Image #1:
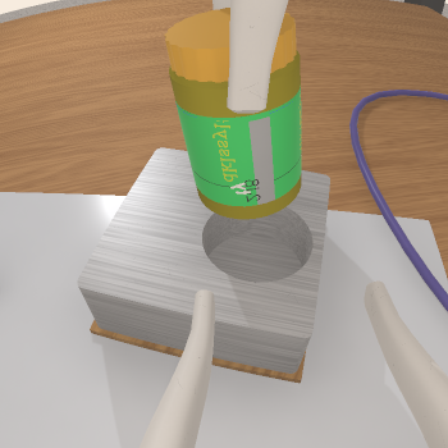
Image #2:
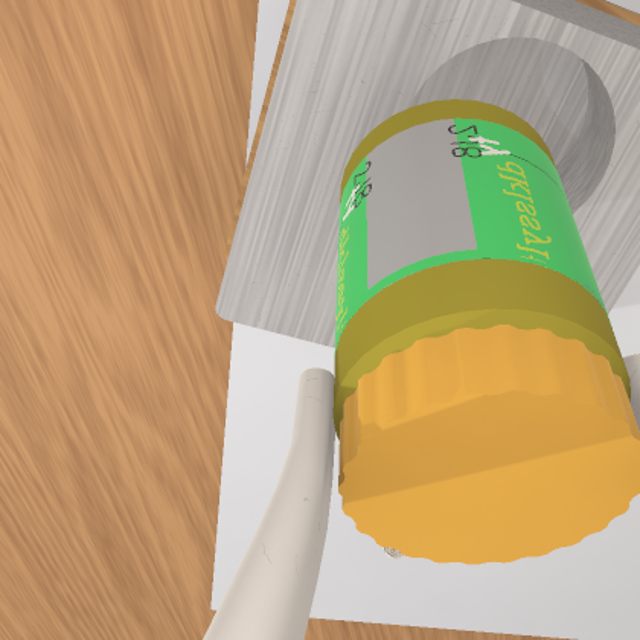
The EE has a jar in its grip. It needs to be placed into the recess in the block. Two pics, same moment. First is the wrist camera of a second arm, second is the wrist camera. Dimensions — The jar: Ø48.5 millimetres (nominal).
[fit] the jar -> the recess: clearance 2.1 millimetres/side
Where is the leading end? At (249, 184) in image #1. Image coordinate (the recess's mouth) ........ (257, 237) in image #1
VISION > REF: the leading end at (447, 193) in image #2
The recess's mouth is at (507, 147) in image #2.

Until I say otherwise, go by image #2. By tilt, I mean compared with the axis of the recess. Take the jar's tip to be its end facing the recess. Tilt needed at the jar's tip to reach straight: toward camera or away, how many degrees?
Away, 8°
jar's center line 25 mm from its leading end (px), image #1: (244, 141)
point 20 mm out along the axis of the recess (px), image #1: (260, 206)
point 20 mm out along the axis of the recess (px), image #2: (521, 183)
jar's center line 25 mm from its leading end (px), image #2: (458, 264)
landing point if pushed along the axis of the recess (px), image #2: (440, 158)
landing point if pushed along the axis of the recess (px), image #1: (247, 213)
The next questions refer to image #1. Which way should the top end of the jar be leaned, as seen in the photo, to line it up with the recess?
Right
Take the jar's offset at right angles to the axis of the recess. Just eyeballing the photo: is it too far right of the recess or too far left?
It's too far left.
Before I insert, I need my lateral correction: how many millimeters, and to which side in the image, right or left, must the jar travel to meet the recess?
6 mm, right
